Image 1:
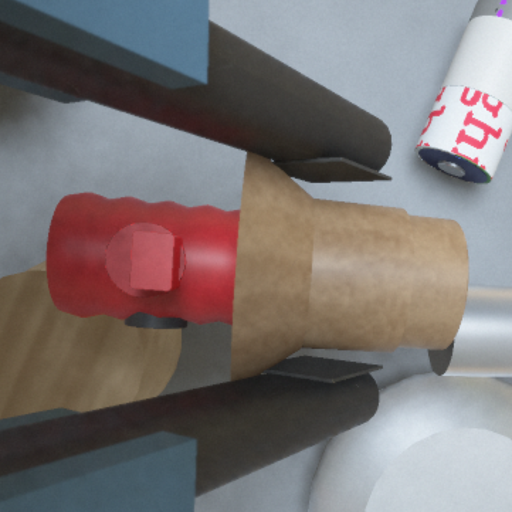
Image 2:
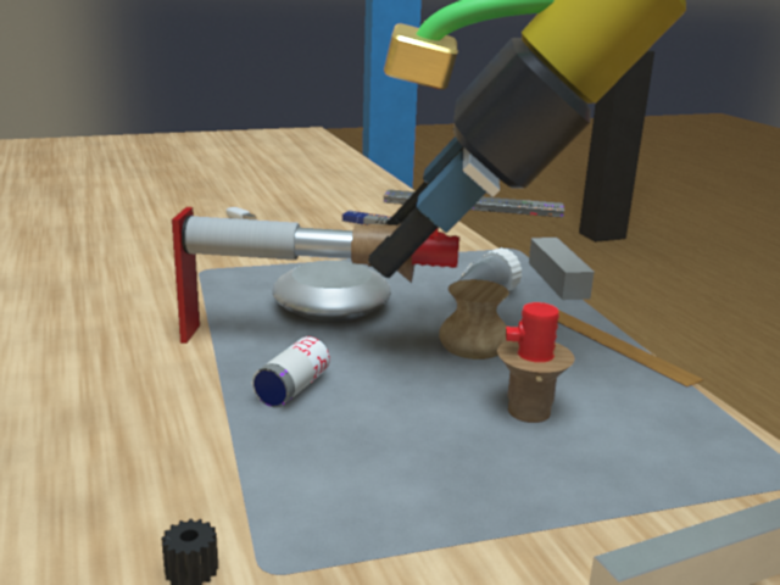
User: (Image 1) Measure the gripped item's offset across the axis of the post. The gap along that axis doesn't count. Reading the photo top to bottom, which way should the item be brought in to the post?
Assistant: Toward the bottom
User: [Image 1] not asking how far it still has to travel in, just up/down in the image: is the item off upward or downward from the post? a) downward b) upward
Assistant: b
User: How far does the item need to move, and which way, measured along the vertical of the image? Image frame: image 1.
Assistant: 9 mm toward the bottom
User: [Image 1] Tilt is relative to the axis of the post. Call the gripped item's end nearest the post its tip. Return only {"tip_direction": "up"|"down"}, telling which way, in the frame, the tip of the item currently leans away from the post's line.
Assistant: {"tip_direction": "down"}
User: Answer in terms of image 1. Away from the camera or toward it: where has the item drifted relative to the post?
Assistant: Toward it
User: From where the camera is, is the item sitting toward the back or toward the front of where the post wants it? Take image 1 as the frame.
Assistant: front
